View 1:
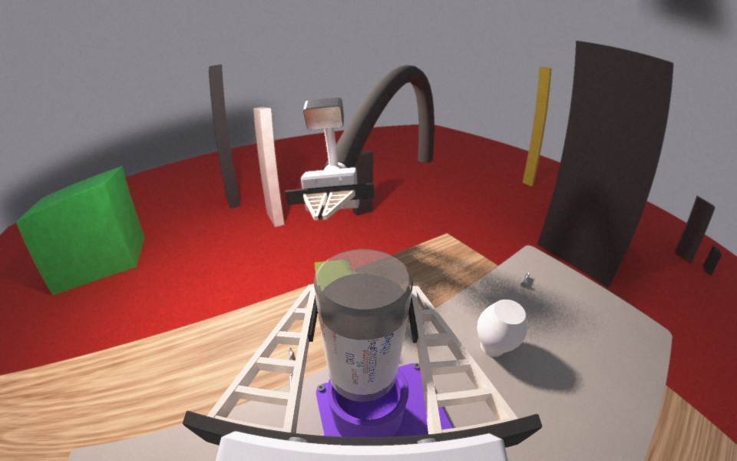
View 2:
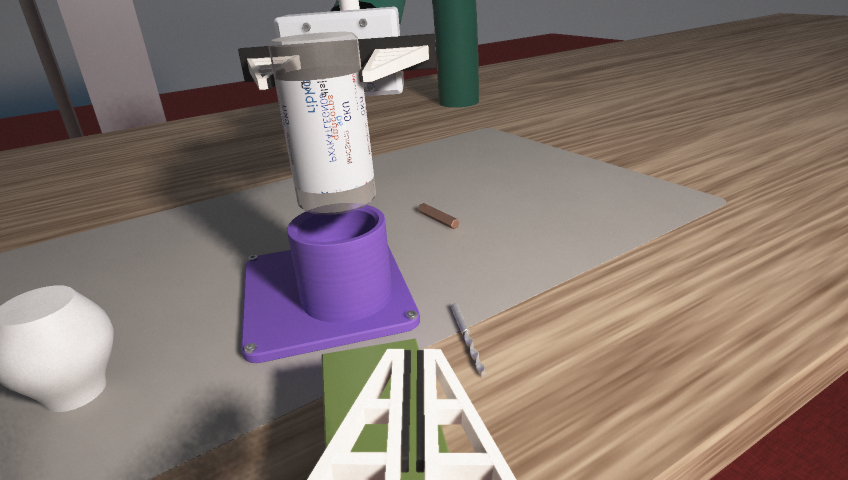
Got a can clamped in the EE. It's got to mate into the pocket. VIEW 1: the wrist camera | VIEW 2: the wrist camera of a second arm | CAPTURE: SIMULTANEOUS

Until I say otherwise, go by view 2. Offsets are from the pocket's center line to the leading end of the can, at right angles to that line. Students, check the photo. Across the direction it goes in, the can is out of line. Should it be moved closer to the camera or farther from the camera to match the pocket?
Farther
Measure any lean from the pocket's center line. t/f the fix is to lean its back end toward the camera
true
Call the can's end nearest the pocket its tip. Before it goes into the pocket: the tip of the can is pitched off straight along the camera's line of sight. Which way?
Toward the lens
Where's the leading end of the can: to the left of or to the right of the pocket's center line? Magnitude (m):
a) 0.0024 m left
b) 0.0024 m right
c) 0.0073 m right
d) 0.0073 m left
b
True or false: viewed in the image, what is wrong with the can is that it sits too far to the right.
True
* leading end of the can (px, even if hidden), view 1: x=362, y=373
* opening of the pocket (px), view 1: x=367, y=389
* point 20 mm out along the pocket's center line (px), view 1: x=367, y=375
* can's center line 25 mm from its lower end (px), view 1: x=362, y=353
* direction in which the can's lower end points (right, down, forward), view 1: [-0.02, 0.85, 0.52]
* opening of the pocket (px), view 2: x=336, y=222
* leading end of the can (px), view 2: x=337, y=200
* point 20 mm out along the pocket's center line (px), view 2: x=331, y=189
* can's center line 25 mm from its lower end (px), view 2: x=330, y=156
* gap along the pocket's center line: 0.0149 m
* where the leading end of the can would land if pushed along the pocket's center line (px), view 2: x=341, y=225
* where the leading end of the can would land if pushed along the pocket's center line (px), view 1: x=362, y=384
